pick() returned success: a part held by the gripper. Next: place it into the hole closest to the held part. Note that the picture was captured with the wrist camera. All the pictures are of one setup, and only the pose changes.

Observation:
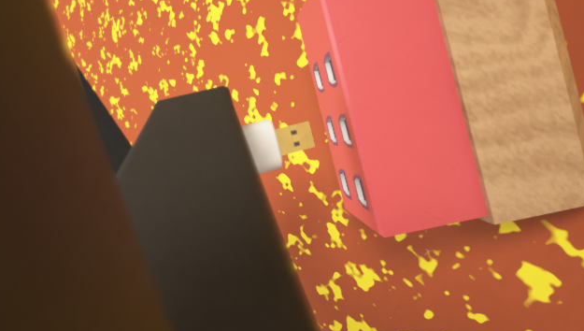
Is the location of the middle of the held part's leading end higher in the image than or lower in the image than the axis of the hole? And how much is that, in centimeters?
higher, 0.2 cm

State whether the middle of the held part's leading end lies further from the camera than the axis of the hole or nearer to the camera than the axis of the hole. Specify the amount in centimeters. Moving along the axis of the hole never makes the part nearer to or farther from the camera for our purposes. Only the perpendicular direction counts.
nearer, 0.1 cm

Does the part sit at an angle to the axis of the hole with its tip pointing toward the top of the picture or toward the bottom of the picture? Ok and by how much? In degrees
up, 1.1 deg

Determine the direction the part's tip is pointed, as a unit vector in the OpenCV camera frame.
[0.96, -0.24, 0.15]

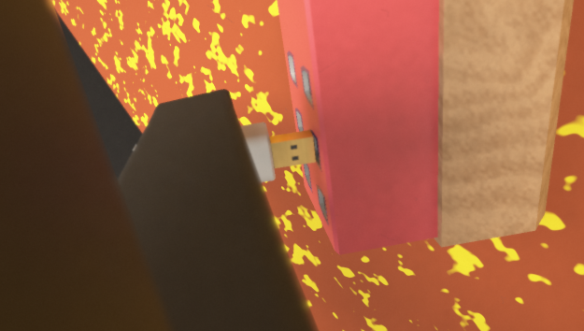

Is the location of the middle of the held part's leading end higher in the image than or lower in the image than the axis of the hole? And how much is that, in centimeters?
higher, 0.1 cm

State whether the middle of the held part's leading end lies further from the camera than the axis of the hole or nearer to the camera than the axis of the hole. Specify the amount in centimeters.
nearer, 0.1 cm

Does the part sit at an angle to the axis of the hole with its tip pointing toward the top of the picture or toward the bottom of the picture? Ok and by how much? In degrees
down, 3.0 deg

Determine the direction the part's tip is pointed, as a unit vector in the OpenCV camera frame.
[0.97, -0.16, -0.15]

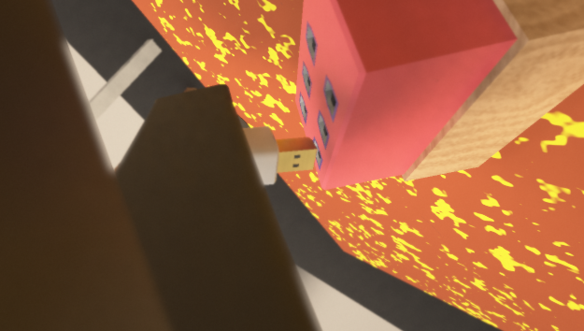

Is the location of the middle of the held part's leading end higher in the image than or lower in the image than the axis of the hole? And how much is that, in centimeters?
lower, 0.6 cm

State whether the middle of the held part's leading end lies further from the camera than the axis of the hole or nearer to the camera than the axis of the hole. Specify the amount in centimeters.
nearer, 0.2 cm

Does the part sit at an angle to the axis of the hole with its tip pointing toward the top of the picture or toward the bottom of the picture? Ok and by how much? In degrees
down, 6.8 deg

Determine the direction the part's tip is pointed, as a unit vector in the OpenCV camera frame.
[1.00, -0.09, 0.04]

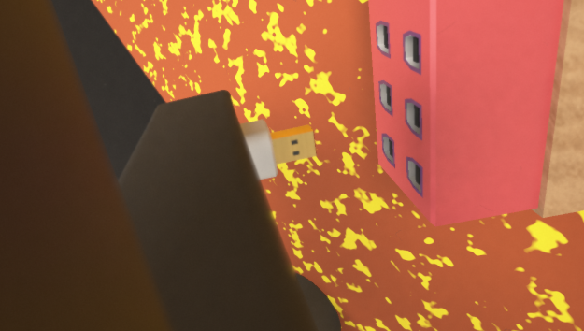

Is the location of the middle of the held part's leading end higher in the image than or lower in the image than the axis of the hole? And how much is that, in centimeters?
0.0 cm

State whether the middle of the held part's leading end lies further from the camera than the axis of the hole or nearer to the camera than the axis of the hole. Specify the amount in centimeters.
0.0 cm

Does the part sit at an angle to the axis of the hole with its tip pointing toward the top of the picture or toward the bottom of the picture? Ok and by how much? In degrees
0.0 deg

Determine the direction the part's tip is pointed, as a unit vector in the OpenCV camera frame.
[0.97, -0.21, -0.10]

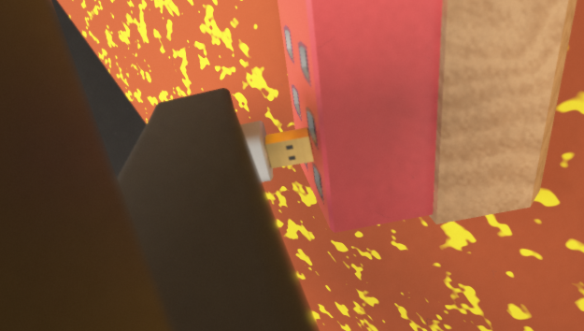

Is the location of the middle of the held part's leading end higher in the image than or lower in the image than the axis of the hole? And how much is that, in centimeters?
lower, 0.4 cm

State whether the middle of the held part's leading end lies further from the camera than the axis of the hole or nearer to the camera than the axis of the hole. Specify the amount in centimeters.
nearer, 0.2 cm

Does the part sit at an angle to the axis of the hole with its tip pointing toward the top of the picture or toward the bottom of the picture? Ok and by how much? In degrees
down, 1.6 deg

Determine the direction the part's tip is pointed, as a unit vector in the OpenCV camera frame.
[0.94, -0.18, -0.28]
